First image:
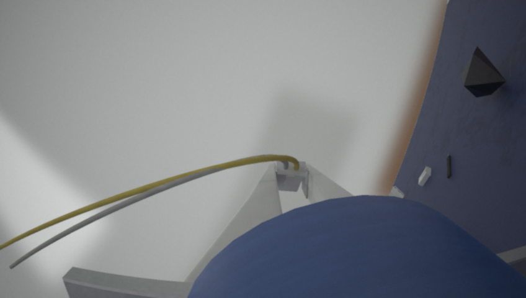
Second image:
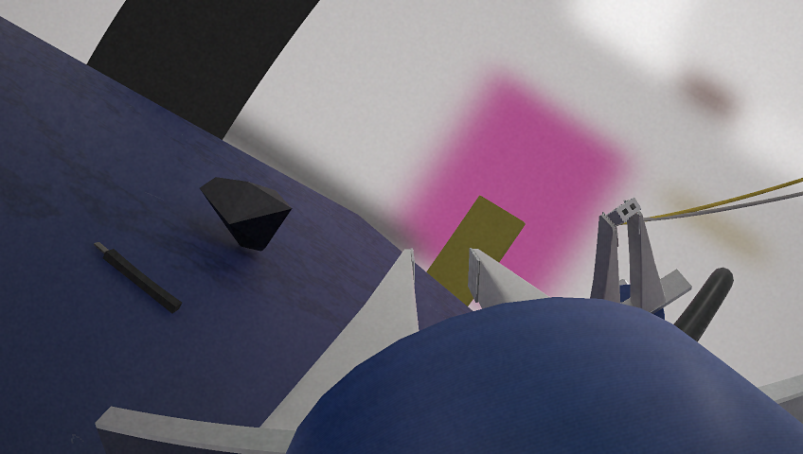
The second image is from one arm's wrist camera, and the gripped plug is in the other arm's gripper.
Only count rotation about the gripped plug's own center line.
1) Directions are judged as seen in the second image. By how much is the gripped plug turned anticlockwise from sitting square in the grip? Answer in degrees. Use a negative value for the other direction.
5

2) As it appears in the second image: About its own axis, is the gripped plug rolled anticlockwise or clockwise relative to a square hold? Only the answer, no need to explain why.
Anticlockwise

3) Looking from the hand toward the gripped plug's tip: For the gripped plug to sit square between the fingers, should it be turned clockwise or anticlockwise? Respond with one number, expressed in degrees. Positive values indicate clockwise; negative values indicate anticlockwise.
-5

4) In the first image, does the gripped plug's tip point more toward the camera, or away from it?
Away
